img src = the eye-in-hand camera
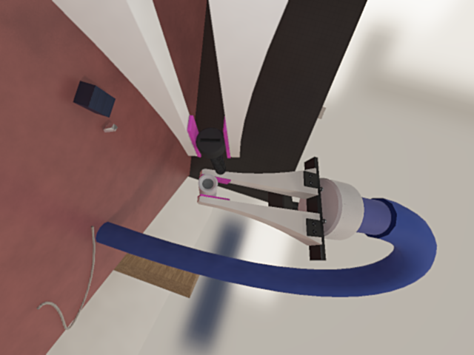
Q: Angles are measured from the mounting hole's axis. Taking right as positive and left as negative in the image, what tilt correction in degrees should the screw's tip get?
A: -8.6°
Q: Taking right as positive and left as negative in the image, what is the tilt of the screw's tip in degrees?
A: 8.6°
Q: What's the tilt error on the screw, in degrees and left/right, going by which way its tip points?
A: 8.6° right
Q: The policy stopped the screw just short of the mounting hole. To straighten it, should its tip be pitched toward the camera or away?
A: Its tip should be pitched toward the camera.
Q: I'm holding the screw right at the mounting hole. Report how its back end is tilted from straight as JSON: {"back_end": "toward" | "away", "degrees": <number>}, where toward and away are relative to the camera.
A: {"back_end": "toward", "degrees": 5.8}
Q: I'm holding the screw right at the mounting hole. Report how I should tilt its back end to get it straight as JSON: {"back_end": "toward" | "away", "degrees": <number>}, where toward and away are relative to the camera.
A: {"back_end": "away", "degrees": 5.8}
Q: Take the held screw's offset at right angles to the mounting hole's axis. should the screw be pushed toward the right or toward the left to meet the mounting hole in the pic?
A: toward the left
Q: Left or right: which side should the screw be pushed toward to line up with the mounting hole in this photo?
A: left
